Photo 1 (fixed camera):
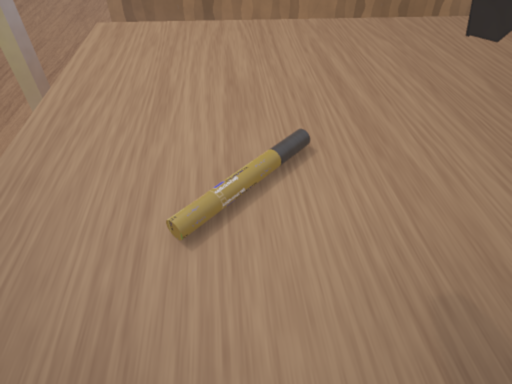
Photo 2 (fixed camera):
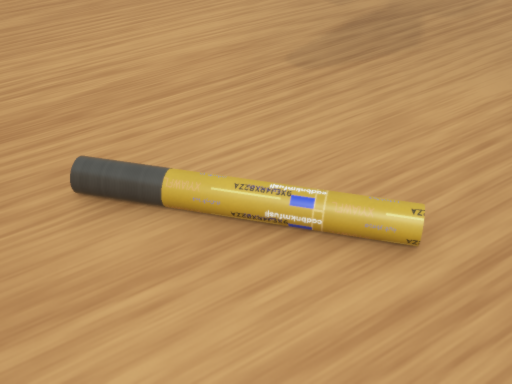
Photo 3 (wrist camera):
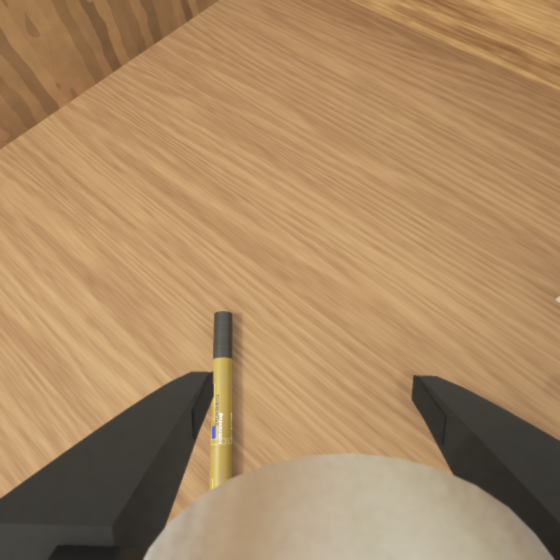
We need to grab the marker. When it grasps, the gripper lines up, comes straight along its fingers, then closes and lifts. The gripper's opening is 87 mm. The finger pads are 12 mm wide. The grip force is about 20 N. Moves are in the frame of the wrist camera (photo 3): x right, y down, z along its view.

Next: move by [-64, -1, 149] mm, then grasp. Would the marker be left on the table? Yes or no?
No

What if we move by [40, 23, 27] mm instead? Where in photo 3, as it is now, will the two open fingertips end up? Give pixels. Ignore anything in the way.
[300, 412] and [469, 416]

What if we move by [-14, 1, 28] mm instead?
[197, 369] and [364, 372]
